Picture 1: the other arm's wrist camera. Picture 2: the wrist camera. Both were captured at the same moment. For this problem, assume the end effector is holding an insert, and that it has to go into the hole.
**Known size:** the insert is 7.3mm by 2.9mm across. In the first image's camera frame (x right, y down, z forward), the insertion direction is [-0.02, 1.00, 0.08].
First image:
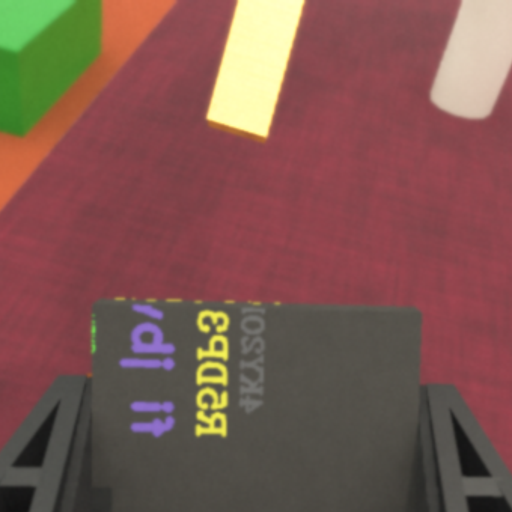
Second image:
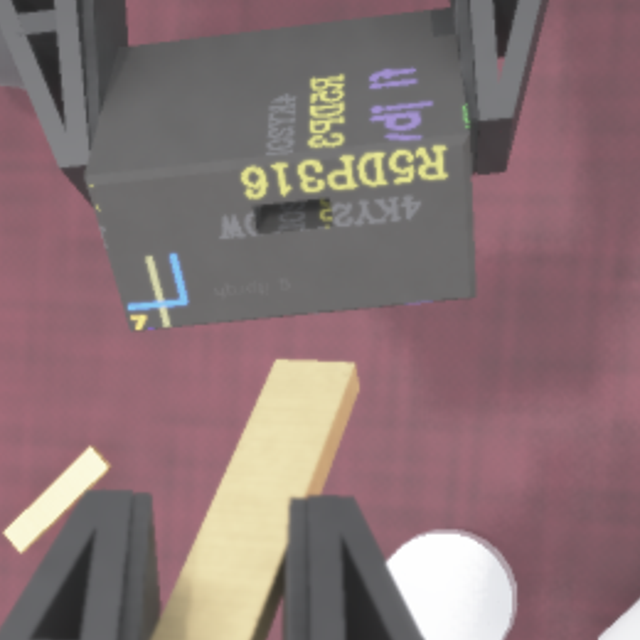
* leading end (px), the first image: (236, 131)
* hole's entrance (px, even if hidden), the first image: (251, 306)
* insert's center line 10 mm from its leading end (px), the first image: (258, 50)
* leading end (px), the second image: (317, 373)
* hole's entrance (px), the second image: (293, 216)
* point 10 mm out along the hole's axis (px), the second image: (290, 275)
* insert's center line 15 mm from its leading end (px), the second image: (269, 492)
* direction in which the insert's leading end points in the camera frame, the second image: [0.26, -0.73, 0.63]
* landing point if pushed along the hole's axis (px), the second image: (320, 238)
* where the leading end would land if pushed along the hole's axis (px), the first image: (233, 308)
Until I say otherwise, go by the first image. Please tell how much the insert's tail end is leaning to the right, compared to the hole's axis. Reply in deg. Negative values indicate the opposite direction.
15
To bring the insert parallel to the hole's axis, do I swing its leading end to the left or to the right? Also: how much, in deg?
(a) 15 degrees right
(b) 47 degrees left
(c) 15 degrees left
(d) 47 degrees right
a
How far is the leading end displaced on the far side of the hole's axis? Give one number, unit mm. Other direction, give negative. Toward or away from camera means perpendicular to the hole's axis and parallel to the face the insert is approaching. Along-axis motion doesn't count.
3
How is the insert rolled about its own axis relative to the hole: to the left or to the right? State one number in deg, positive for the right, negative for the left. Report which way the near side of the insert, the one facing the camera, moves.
2
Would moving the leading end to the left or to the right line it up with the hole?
right
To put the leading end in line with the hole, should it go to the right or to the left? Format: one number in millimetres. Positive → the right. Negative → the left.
2
